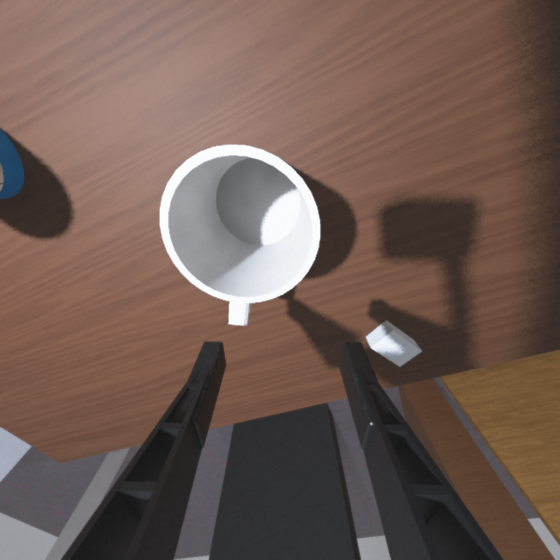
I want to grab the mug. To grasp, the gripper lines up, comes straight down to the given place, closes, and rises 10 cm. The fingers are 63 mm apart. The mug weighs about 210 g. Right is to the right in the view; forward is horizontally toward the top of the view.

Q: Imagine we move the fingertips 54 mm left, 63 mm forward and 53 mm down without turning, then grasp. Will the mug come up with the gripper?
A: Yes

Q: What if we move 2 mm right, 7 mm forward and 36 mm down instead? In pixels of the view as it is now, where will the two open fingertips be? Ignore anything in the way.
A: (238, 305) and (332, 306)

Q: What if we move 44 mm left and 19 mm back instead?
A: (153, 376) and (260, 377)

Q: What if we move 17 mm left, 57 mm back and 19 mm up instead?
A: (200, 448) and (307, 449)

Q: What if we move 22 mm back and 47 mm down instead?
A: (241, 328) and (323, 328)

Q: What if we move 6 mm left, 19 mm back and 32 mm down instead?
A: (230, 339) and (318, 339)

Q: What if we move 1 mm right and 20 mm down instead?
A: (233, 329) and (334, 330)

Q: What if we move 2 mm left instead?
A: (220, 353) and (335, 354)

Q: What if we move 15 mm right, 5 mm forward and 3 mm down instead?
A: (252, 343) and (367, 344)
